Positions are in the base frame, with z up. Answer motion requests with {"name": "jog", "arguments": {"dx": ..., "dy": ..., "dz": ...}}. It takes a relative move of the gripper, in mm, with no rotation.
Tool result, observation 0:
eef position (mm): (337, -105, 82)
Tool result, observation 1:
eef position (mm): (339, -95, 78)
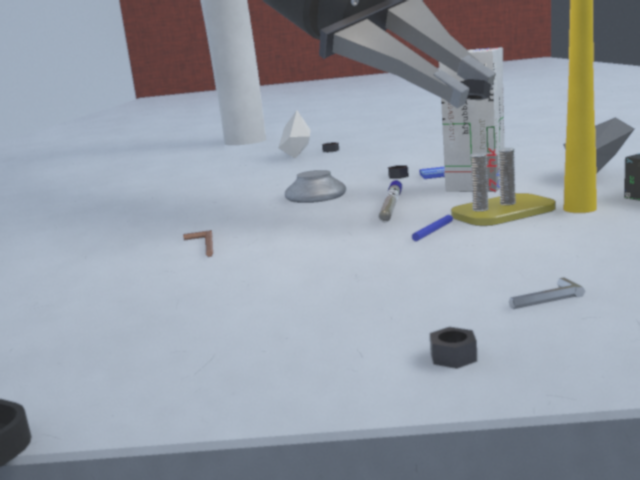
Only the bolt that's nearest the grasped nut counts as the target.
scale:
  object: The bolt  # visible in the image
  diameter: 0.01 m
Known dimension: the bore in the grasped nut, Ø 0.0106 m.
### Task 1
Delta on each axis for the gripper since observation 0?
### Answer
(2, 10, -4)

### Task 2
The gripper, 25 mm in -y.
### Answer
{"name": "jog", "arguments": {"dx": 0, "dy": -25, "dz": 0}}
